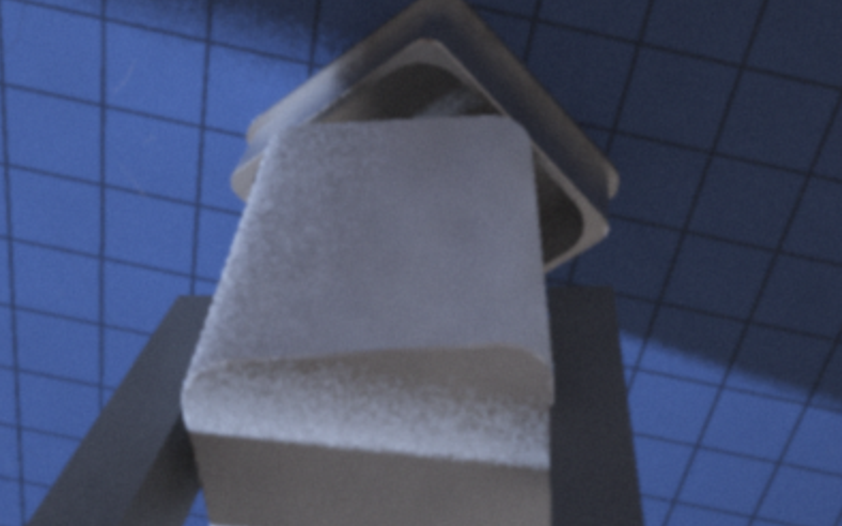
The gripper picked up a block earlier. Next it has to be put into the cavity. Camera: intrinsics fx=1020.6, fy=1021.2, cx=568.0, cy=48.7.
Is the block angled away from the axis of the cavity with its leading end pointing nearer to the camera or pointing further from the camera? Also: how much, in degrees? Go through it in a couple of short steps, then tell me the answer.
If it were straight, the block would be seen about 40° from end-on
It's seen about 36° from end-on
Its rear end leans 40 - 36 = 4° nearer to the camera, so its leading end points further from the camera
So: Further, 4°
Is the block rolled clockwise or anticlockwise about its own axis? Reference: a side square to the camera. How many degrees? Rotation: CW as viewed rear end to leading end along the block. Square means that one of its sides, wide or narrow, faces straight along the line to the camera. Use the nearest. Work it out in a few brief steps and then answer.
Across its leading end, its midline runs from (278,236) to (533,221)
Square to the camera, that would run from (277,219) to (532,238)
So it's rolled about 9° anticlockwise
So: Anticlockwise, 9°
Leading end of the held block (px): (407,228)
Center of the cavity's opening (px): (418,207)
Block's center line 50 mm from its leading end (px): (387,427)
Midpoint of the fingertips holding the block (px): (400,325)
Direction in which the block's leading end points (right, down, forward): [-0.08, -0.44, 0.90]
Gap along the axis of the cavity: 8.0 mm
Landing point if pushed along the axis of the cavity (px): (414,203)
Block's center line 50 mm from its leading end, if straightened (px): (342,435)
